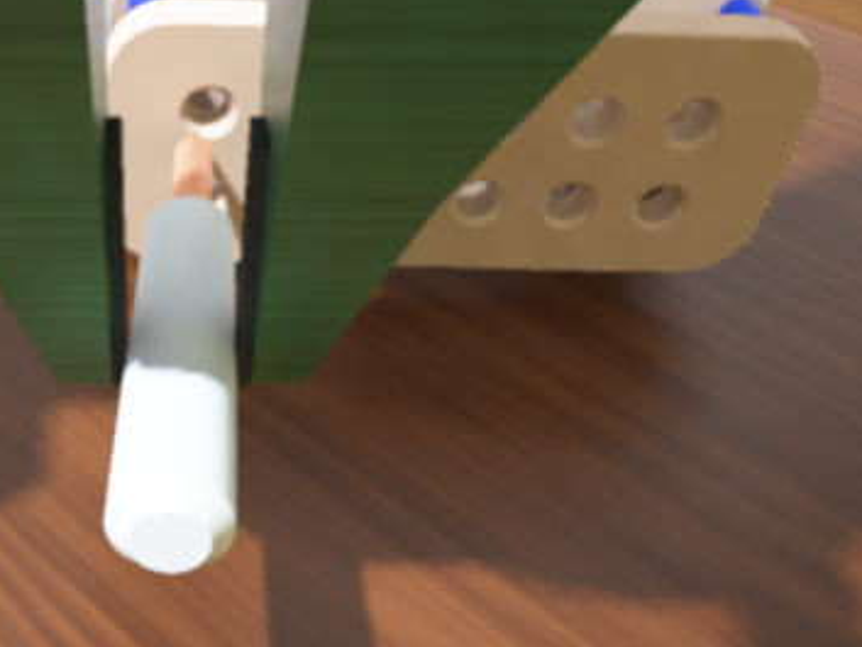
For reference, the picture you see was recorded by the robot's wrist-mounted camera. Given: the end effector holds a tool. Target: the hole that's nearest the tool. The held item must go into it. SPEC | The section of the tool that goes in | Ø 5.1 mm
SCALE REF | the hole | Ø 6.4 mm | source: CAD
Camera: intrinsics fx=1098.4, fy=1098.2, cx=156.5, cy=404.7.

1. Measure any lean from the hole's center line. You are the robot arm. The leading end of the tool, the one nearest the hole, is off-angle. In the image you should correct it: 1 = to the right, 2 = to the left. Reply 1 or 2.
2

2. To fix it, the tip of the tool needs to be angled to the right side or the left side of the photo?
It needs to be angled to the left side.

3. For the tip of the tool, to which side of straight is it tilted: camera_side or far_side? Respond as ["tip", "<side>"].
["tip", "far_side"]

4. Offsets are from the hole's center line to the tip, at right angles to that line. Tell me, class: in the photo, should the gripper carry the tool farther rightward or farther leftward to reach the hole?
It should carry it farther rightward.

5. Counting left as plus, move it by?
-2 mm

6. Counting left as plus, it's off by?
2 mm

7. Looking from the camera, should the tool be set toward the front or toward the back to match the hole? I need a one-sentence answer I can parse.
It should be set toward the front.

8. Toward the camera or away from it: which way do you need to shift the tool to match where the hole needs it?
Toward

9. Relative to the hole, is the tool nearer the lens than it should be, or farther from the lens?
Farther
